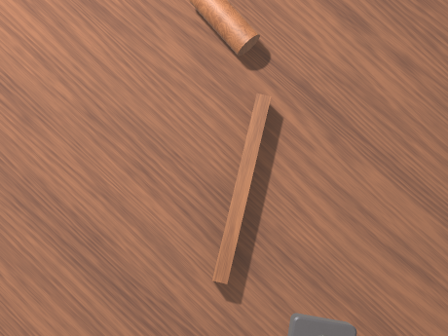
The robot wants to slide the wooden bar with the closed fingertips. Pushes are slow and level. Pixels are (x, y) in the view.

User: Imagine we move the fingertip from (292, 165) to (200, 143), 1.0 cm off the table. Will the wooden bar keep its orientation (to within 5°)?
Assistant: No.
